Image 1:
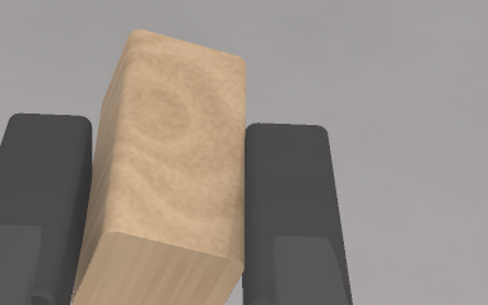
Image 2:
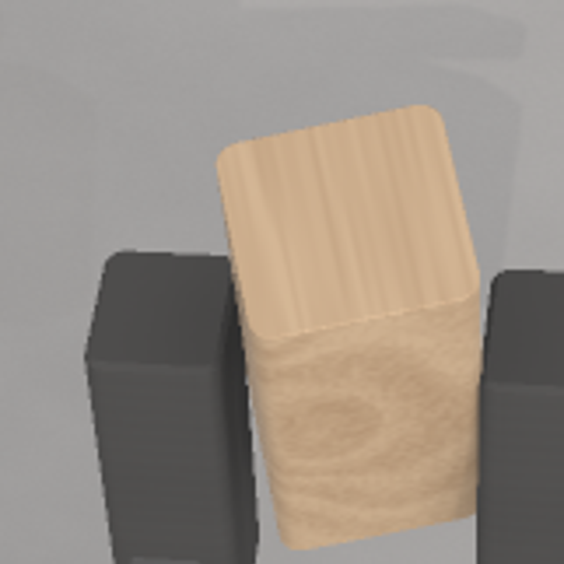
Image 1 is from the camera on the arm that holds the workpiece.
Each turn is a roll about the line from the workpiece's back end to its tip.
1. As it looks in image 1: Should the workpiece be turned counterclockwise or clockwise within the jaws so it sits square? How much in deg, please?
16.9 deg counterclockwise
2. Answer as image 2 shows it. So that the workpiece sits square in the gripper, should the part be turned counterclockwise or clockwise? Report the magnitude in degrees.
16.9 deg clockwise
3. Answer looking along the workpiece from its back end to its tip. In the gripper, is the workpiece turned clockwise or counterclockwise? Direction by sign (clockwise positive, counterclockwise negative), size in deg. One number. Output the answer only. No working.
+16.9
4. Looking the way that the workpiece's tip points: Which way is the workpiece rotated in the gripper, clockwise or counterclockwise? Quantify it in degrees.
16.9 deg clockwise
